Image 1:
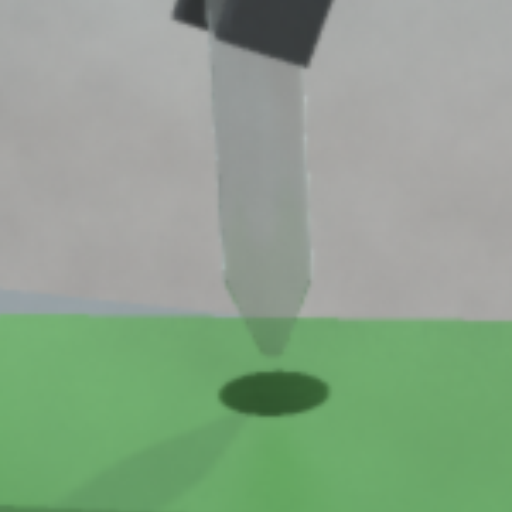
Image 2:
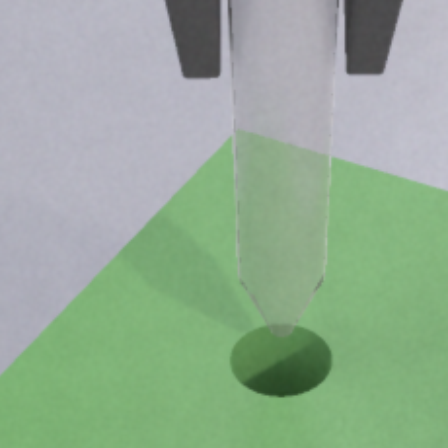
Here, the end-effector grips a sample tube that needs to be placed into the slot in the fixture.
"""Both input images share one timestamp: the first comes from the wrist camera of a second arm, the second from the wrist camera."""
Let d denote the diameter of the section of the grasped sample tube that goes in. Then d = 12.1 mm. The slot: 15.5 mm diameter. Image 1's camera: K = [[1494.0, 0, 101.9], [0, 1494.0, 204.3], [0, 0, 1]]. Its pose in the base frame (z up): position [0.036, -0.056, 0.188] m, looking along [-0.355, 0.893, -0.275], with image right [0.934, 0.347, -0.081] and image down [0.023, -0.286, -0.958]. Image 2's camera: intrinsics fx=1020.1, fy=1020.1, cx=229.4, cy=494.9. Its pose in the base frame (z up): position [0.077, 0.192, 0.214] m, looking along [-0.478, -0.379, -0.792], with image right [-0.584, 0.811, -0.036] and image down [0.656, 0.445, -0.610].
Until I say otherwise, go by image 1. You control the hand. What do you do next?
It's lined up and straight, so push it straight in.
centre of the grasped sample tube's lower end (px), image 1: [271, 352]
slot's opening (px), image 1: [274, 392]
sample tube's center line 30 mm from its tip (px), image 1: [260, 141]
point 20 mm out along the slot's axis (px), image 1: [266, 256]
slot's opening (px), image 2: [281, 359]
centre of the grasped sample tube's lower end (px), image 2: [281, 329]
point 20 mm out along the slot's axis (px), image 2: [281, 253]
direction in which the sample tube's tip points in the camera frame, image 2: [0.04, 0.61, 0.79]
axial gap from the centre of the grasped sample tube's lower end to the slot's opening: 6.0 mm
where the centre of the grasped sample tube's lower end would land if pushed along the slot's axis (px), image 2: [281, 359]
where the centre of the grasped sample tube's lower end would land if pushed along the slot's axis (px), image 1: [274, 392]
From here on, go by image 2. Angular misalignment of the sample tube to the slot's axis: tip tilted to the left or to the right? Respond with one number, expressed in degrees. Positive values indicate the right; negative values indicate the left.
0
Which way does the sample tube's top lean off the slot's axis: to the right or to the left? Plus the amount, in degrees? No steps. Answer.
0°
